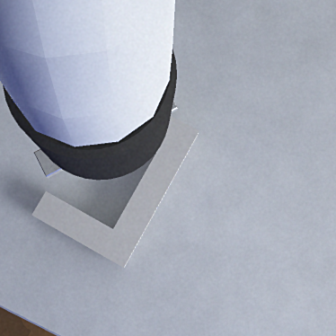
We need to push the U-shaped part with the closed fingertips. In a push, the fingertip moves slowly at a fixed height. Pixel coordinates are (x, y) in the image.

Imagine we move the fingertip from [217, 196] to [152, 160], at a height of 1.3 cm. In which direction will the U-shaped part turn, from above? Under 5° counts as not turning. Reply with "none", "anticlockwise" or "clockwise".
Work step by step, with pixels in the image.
In the image, it goes mostly left.
The center of mass is at [127, 180].
The push's line passes above the center of mass.
Pushing left, above the center of mass, turns it counterclockwise.
Answer: anticlockwise
